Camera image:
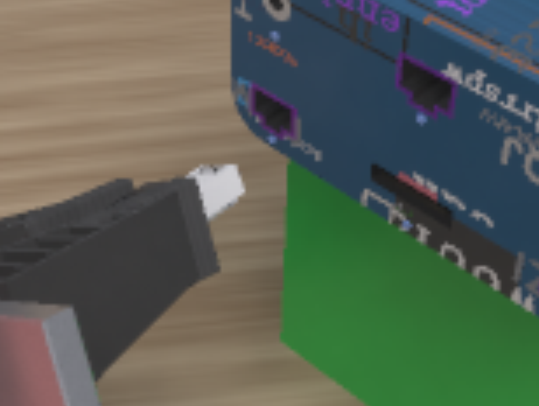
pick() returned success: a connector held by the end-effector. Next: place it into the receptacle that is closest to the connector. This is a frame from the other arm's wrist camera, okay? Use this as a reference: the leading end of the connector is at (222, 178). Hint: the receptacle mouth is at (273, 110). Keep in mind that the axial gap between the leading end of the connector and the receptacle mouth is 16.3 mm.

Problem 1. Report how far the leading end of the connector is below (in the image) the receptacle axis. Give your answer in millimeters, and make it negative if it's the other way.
6

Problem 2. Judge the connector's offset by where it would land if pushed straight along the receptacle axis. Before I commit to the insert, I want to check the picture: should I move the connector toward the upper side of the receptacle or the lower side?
Move it toward the upper side in the picture.

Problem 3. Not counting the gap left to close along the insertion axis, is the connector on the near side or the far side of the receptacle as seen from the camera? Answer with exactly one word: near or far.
far

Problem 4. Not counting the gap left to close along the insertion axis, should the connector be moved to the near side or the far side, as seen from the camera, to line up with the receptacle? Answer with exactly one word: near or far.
near

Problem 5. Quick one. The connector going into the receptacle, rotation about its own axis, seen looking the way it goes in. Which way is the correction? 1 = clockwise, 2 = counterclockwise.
1

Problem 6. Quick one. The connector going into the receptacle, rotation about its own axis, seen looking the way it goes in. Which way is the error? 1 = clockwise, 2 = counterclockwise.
2
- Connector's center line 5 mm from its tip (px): (208, 188)
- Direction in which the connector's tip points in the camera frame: [0.66, -0.42, 0.63]
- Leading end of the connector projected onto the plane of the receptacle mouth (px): (273, 144)
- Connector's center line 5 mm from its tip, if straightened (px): (206, 189)
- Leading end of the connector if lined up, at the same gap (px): (221, 144)
